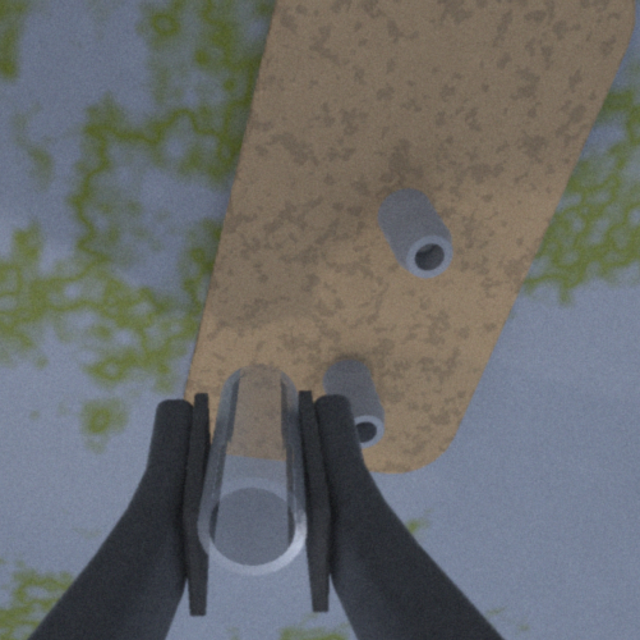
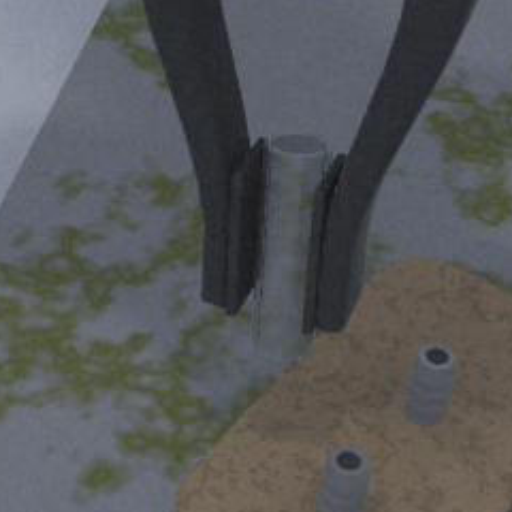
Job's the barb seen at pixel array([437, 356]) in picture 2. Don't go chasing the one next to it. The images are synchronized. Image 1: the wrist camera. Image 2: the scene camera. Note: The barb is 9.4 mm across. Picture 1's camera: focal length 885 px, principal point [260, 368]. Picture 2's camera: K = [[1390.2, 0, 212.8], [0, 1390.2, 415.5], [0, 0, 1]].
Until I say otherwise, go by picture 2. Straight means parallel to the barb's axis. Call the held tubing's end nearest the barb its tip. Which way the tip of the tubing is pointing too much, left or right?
It points too much to the right.

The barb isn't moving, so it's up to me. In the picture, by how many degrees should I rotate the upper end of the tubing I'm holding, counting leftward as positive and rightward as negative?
-4°

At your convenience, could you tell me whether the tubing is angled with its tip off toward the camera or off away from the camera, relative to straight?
Toward

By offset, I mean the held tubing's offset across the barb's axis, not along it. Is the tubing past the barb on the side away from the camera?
No

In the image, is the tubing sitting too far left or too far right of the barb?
Left

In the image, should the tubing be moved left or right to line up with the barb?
Right
